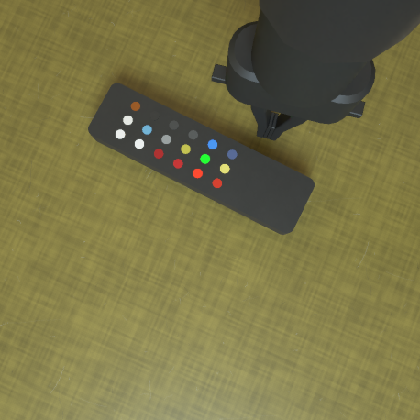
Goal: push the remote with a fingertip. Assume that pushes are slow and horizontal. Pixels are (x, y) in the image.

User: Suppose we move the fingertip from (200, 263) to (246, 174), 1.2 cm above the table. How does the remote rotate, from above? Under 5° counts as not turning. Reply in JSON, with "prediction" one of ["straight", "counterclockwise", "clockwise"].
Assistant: {"prediction": "counterclockwise"}
